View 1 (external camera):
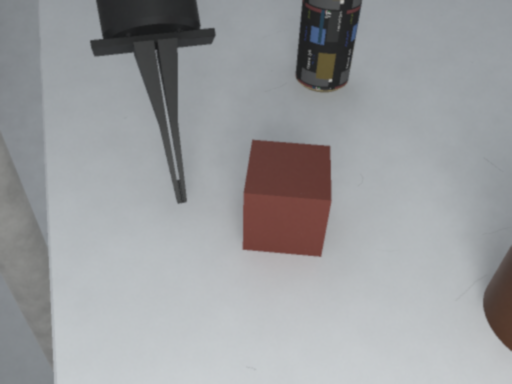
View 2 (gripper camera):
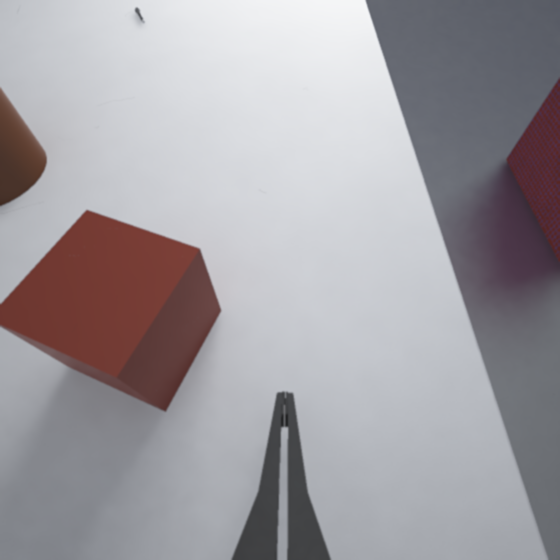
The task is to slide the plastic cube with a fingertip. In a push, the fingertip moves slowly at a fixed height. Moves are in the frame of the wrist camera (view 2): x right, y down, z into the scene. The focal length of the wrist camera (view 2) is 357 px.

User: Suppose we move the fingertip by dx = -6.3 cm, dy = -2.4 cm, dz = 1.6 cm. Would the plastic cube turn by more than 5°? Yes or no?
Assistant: No

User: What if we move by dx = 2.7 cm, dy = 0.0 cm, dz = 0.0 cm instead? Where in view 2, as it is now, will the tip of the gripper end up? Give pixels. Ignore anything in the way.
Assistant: (348, 397)

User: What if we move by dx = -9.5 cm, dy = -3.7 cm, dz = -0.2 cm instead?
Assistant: (56, 310)
